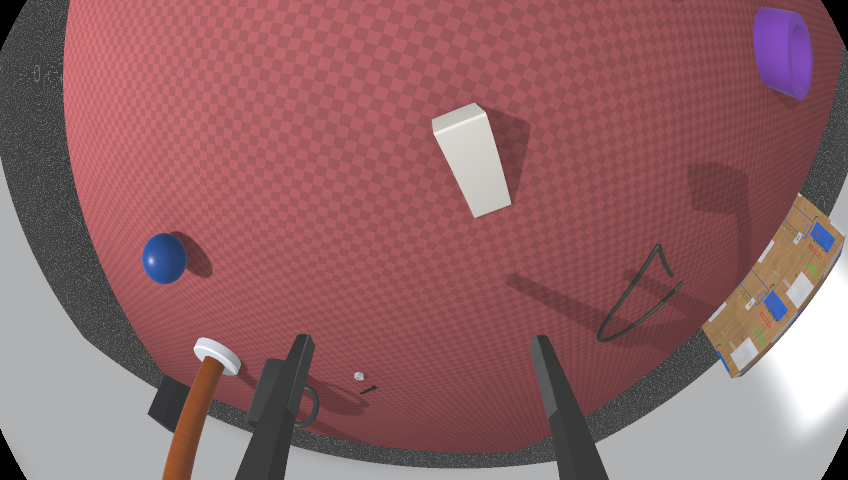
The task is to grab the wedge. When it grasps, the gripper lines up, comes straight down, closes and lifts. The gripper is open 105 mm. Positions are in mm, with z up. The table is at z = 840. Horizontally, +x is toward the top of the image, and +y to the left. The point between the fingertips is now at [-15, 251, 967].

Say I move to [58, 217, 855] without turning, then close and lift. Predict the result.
It's held firmly, and lifts cleanly.
